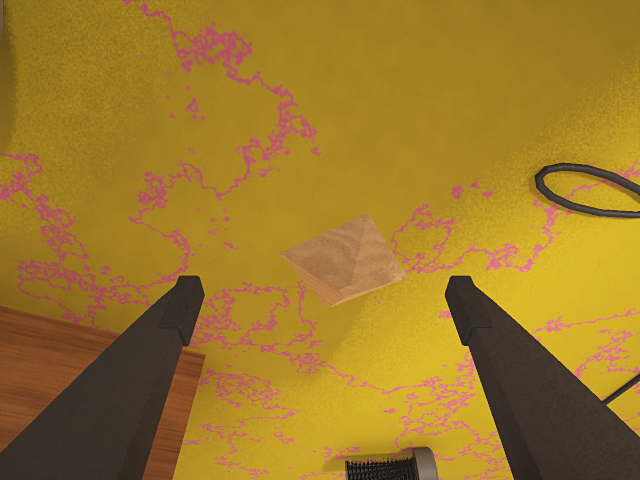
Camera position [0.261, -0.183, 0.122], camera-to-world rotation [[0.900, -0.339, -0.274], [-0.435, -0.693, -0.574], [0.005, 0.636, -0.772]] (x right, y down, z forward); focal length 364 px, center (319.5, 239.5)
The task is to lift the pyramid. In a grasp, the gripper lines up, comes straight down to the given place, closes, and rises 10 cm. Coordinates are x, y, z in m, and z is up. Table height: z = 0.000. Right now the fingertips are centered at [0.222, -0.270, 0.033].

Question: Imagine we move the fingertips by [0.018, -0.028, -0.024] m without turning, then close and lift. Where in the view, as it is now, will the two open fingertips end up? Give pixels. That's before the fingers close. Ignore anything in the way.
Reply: [289, 271] and [487, 271]

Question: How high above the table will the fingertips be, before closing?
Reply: 0.008 m

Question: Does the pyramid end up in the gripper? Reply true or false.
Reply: false
